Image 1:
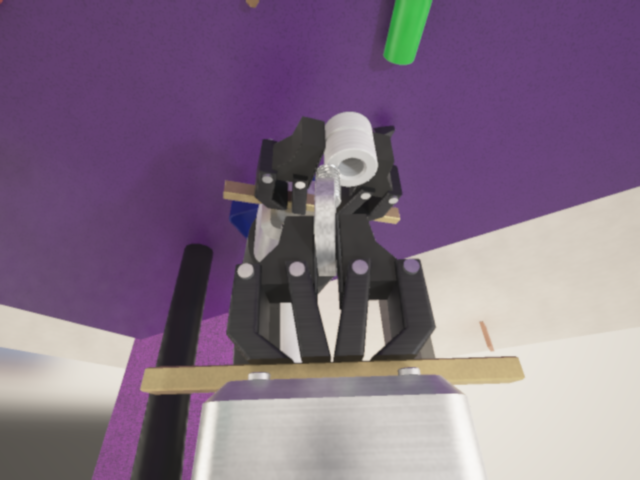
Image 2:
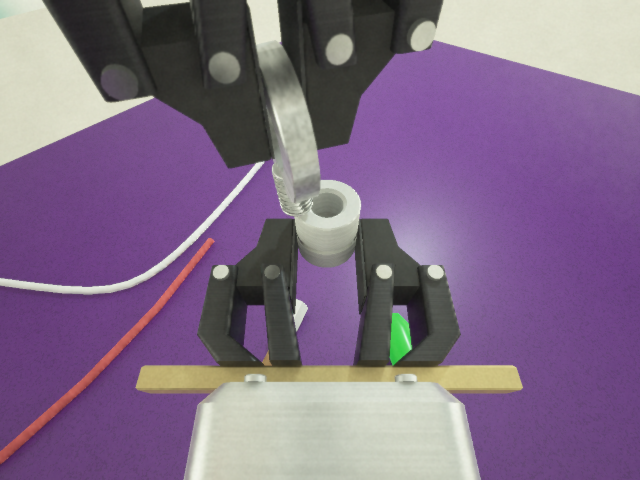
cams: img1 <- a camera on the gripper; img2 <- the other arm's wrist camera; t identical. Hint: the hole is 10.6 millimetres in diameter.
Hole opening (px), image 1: x=351, y=169
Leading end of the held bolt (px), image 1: x=328, y=172
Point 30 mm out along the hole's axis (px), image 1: x=357, y=230
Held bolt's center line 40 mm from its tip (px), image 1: x=326, y=259
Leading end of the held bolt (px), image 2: x=297, y=204
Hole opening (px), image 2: x=326, y=202
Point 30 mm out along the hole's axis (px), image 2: x=327, y=116
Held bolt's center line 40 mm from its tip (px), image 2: x=271, y=71
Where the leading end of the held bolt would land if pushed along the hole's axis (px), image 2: x=297, y=208
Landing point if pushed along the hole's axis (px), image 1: x=327, y=169
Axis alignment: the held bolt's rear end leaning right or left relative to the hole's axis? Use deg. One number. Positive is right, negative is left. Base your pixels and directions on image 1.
-3
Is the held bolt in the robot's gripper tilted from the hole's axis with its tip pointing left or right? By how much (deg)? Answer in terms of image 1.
Right, 3 degrees
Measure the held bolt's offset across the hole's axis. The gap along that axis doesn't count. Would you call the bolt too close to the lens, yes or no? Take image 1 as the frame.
Yes
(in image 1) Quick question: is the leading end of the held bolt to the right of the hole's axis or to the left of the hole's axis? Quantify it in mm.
Left, 9.4 mm
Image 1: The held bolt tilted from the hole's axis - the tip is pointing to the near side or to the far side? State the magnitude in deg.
Far side, 1 degree
